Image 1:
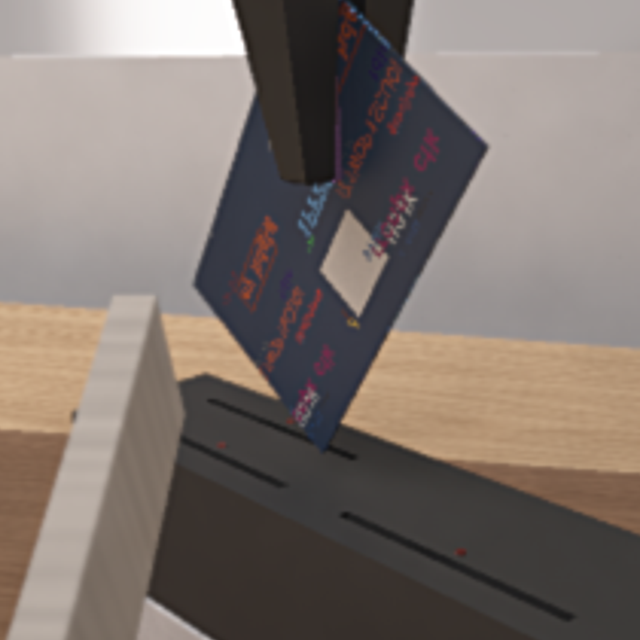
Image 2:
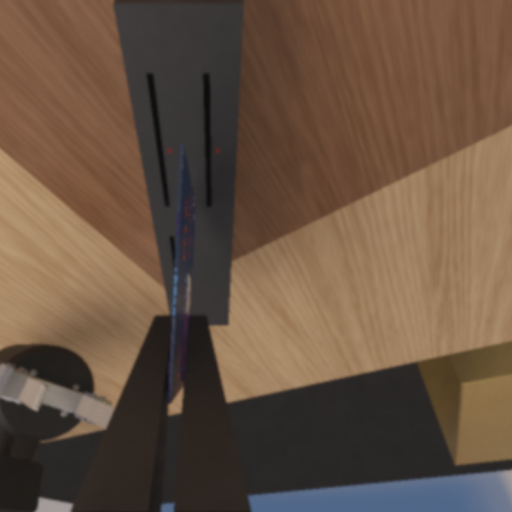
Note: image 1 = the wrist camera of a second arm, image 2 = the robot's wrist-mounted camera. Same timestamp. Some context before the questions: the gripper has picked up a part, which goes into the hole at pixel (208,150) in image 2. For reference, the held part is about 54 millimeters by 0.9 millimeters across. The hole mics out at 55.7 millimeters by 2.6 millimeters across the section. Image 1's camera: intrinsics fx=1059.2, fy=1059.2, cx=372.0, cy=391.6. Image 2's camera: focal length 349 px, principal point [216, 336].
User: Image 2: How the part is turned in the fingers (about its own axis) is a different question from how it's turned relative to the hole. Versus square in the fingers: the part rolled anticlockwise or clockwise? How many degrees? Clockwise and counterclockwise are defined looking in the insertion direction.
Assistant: anticlockwise, 1°
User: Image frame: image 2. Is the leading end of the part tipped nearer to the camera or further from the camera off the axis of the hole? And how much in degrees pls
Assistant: nearer, 35°
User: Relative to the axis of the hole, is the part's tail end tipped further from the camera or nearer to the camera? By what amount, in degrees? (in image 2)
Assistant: further, 35°
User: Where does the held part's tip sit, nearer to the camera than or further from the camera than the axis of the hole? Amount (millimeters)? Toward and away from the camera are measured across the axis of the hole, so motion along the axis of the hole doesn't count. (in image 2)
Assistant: further, 3.0 mm
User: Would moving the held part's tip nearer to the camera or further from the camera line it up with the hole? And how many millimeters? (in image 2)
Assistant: nearer, 3.0 mm
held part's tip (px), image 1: [255, 366]
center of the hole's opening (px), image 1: [277, 426]
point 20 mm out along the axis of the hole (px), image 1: [273, 347]
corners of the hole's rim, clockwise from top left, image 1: [205, 400], [213, 398], [360, 457], [351, 460]
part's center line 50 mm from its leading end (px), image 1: [324, 202]
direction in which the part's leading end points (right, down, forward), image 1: [-0.35, 0.62, 0.70]
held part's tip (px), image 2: [189, 179]
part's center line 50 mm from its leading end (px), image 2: [183, 302]
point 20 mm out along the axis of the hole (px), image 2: [207, 177]
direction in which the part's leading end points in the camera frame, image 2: [0.05, -1.00, -0.01]
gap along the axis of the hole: 17.7 mm
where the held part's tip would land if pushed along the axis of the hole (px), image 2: [191, 155]
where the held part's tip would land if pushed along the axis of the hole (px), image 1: [260, 437]
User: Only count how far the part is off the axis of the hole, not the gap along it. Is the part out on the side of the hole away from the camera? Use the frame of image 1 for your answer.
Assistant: No
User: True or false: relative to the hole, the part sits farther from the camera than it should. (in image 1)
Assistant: False
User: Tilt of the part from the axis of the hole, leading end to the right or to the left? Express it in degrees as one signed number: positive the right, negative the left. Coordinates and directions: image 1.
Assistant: -18
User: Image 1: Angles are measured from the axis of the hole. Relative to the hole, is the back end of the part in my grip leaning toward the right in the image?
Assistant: Yes
